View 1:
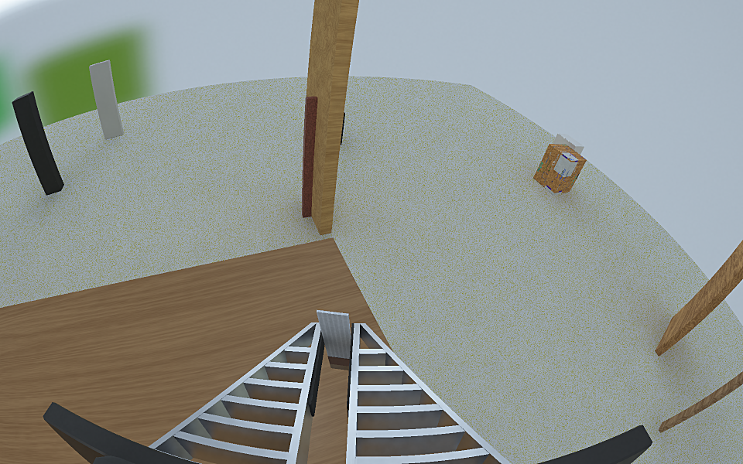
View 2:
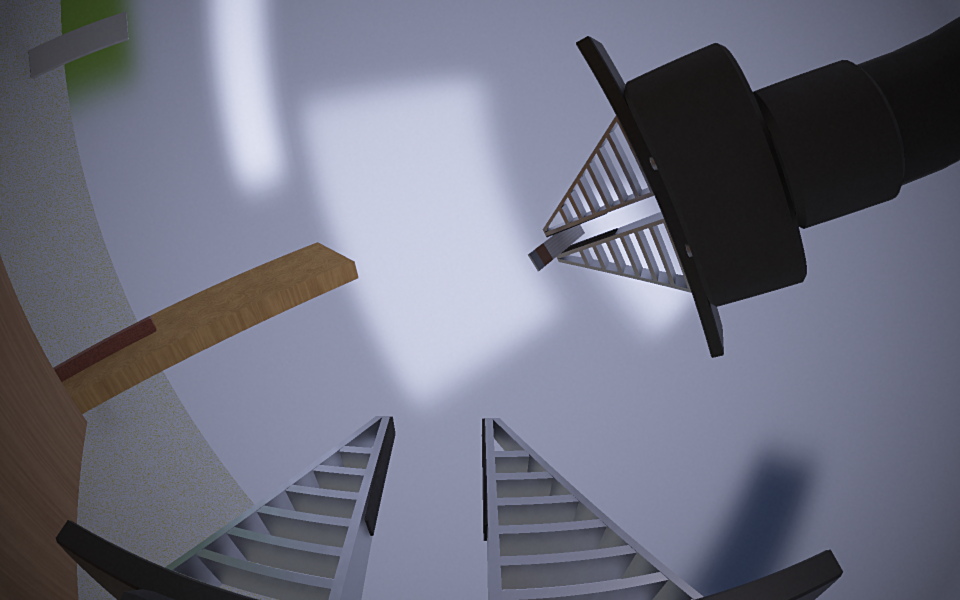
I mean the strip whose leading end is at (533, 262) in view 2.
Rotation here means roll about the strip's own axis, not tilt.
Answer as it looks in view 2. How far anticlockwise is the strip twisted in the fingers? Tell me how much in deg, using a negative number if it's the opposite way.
+7
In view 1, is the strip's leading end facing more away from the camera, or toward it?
Away
